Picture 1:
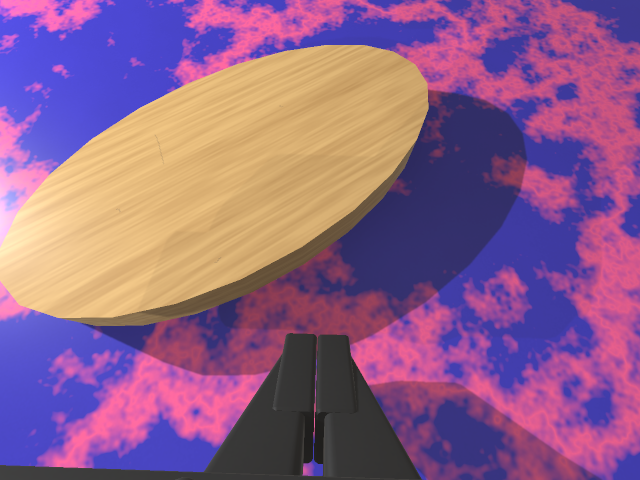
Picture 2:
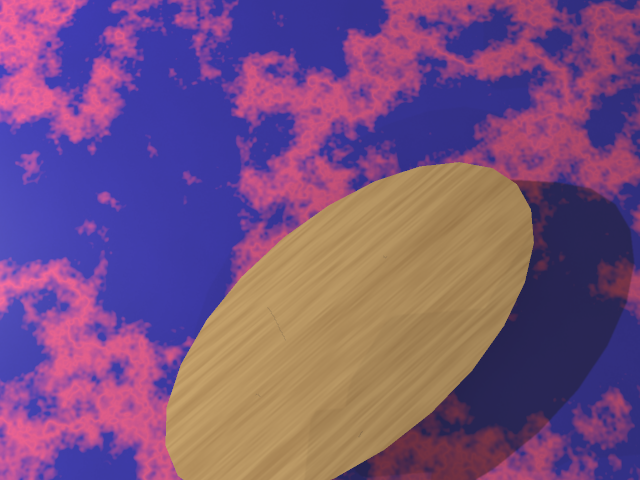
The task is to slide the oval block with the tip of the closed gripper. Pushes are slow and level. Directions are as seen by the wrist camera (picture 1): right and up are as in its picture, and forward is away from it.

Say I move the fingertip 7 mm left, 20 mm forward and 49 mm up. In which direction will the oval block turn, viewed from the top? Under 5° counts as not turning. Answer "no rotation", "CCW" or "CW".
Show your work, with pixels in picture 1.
The push goes from [316, 355] to [295, 193].
In picture 1, it goes mostly up.
The center of mass is at [244, 170].
The push's line passes right of the center of mass.
Pushing up, right of the center of mass, turns it counterclockwise.
Answer: CCW
